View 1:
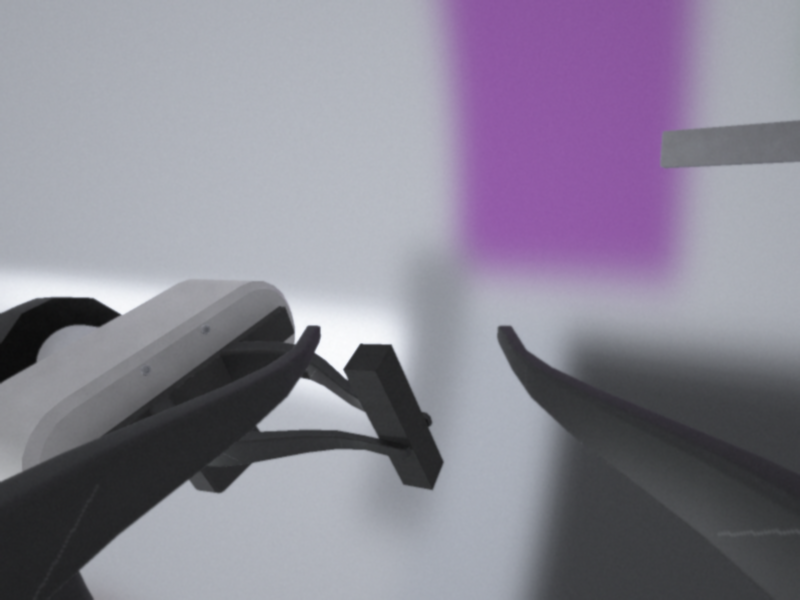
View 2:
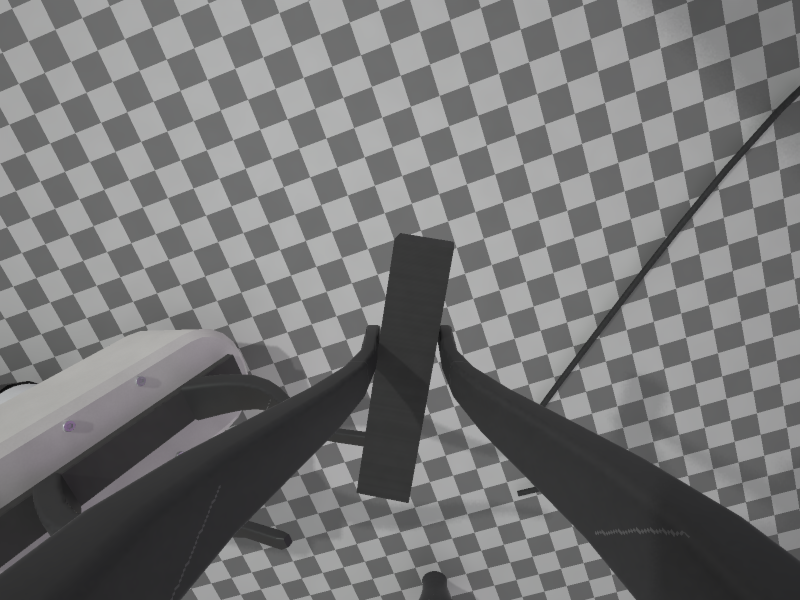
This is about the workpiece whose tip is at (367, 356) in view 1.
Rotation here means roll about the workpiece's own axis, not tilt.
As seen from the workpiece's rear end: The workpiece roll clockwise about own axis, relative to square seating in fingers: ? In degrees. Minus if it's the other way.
+5
